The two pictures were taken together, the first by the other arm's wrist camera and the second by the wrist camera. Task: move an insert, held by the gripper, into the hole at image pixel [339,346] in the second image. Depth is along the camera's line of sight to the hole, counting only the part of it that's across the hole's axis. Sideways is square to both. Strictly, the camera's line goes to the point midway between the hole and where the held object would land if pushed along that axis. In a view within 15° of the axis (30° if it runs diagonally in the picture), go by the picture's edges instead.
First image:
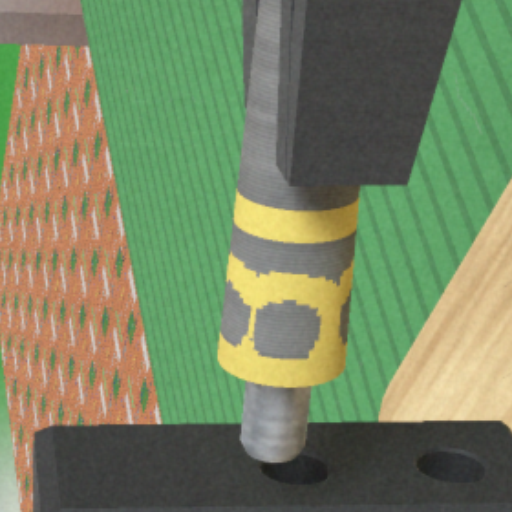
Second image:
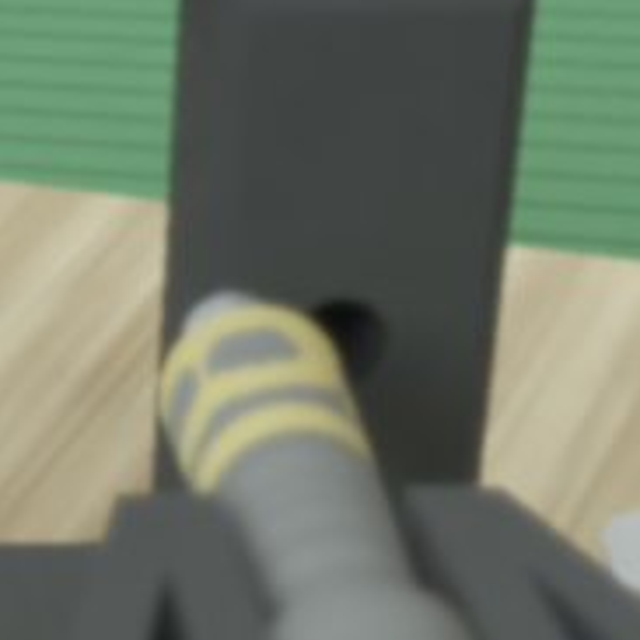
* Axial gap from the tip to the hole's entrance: 5.9 mm

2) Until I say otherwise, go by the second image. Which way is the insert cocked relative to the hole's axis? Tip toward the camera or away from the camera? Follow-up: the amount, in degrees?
0.0°
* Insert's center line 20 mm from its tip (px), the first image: (296, 205)
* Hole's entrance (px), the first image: (295, 466)
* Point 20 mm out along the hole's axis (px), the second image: (411, 505)
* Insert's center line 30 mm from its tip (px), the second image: (325, 592)
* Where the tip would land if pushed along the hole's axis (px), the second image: (211, 288)
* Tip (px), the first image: (271, 449)

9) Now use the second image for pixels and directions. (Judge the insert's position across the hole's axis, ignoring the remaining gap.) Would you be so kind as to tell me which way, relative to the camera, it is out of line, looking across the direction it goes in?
Toward the camera

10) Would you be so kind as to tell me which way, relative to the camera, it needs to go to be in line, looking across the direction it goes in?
Away from the camera
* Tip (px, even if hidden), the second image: (227, 329)
